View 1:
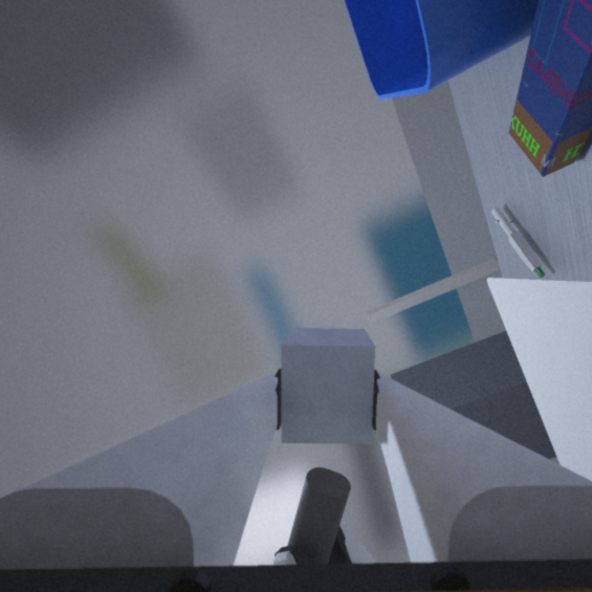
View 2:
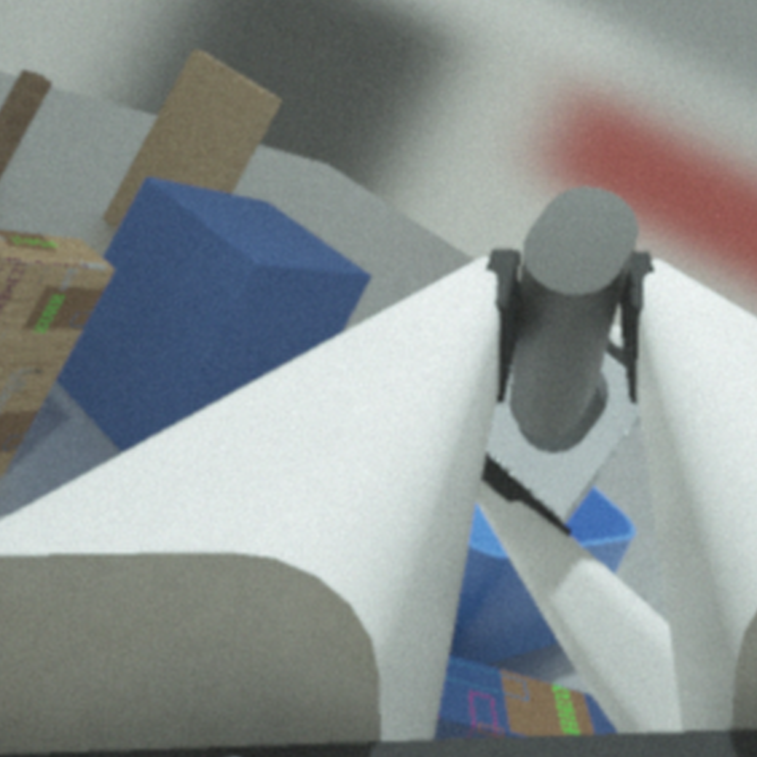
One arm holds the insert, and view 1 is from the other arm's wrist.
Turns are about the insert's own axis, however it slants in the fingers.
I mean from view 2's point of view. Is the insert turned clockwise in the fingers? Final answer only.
Yes

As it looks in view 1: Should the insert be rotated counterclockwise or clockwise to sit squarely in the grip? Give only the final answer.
Clockwise

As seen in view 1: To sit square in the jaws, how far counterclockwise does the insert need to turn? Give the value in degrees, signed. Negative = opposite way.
-27

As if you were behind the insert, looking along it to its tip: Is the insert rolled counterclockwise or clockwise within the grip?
Clockwise
